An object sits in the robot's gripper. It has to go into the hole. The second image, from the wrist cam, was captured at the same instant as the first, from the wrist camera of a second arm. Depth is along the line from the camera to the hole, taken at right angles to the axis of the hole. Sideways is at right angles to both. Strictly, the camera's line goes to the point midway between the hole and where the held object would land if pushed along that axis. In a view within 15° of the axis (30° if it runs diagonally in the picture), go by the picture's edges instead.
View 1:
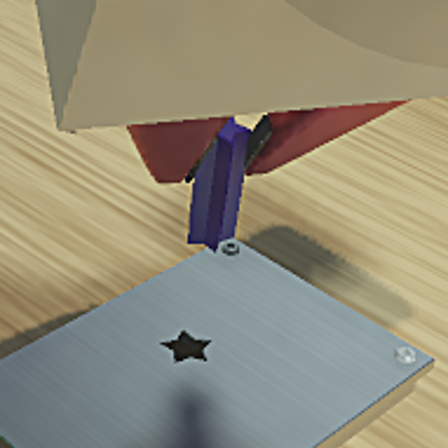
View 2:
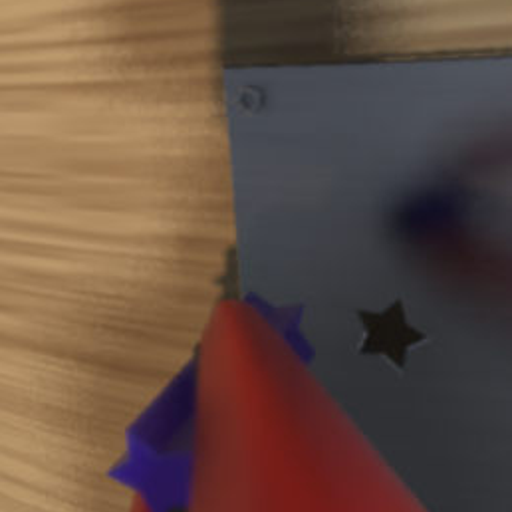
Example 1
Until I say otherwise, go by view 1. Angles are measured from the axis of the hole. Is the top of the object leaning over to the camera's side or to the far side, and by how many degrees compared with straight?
To the camera's side, 8.6 degrees.

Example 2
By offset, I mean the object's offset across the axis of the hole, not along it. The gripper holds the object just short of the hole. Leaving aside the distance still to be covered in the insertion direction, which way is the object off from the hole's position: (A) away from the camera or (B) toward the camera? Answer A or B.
A

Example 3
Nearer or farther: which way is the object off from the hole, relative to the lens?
Farther

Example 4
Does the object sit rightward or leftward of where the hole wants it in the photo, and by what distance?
Rightward, 2.7 mm

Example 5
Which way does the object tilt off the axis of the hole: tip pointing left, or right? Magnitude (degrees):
2.0° left

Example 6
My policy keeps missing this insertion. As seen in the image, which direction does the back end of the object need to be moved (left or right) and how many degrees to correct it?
Left, 2.0 degrees
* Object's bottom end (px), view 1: [208, 236]
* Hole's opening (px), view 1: [187, 347]
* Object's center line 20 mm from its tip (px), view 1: [216, 175]
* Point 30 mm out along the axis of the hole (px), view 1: [195, 250]
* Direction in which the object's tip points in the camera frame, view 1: [-0.07, 0.71, 0.70]
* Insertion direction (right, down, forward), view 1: [-0.05, 0.81, 0.58]
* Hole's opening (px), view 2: [388, 335]
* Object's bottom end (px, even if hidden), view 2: [275, 328]
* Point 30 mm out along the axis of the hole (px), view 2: [306, 423]
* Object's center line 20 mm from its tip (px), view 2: [215, 407]
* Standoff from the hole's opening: 25.5 mm
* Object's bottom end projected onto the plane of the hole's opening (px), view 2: [348, 267]
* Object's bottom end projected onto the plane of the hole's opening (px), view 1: [201, 316]
